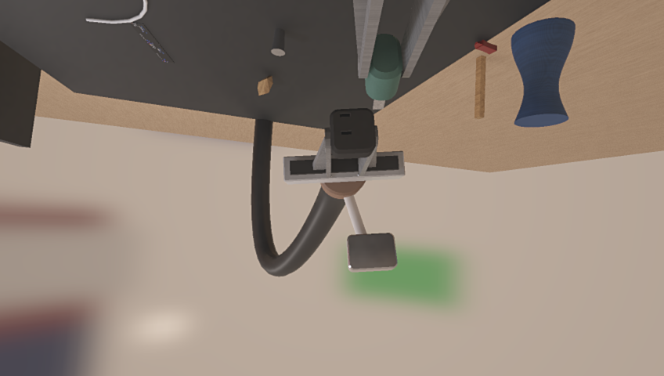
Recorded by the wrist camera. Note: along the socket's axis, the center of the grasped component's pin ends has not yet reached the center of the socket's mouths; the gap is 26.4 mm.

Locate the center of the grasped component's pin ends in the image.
(377, 99)

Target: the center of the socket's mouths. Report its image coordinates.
(345, 123)

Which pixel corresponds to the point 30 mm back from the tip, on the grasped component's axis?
(382, 65)

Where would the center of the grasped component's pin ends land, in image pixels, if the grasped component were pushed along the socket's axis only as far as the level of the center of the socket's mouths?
(371, 114)

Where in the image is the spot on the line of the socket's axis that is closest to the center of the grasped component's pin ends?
(347, 109)

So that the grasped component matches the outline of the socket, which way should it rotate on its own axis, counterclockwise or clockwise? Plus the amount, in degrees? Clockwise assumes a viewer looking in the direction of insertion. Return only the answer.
counterclockwise, 2°

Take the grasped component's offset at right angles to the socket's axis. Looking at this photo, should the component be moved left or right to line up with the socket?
It should be moved left.

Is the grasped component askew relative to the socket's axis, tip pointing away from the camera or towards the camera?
towards

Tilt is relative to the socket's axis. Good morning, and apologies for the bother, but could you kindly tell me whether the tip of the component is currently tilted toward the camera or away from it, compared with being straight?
Toward

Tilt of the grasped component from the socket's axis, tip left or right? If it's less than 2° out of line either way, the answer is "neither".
right

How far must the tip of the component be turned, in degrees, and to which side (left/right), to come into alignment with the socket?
6 degrees, left

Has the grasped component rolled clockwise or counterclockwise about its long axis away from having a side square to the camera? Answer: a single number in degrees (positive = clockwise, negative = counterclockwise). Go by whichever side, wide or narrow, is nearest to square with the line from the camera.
-12

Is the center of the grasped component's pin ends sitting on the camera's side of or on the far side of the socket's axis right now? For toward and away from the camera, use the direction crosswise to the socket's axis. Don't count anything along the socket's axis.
far side

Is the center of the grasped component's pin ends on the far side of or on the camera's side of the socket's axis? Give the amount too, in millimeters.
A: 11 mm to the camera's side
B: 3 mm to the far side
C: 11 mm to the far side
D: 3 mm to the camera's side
C
